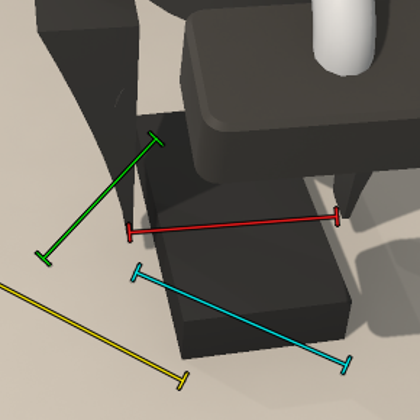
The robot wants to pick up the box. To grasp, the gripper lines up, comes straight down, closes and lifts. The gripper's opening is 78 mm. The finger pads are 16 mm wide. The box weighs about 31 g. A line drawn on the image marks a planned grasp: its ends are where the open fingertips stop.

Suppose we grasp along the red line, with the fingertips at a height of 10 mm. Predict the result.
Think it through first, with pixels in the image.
Open fingertips: [129, 232] and [336, 216]
Way in: clear.
The fingers overlap it by 10 mm from their tips.
Width at the pads: 57 mm
Once gripped, the pads press on it head-on.
Weight: about 31 g
Center of mass: [231, 219], 3 mm horizontally from the middle of where it's gripped
The pads can hold that.
Answer: It's held firmly, and lifts cleanly.
